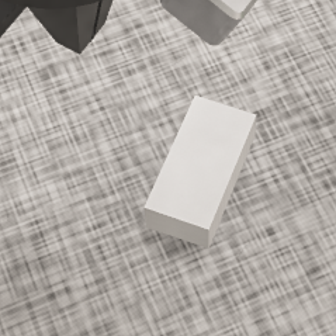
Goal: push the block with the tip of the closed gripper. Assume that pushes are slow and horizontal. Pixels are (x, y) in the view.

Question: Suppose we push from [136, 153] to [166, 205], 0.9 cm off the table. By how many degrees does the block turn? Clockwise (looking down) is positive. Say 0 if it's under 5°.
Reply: -25
